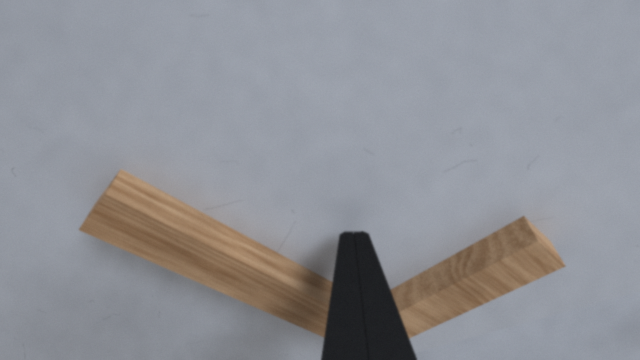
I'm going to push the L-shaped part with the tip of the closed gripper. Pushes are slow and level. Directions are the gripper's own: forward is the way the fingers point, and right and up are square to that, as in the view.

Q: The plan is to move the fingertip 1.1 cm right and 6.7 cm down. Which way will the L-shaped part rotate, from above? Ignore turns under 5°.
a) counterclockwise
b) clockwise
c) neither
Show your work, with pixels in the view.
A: The push goes from (353, 236) to (371, 335).
In the view, it goes mostly down.
The center of mass is at (337, 283).
The push's line passes right of the center of mass.
Pushing down, right of the center of mass, turns it clockwise.
Answer: b
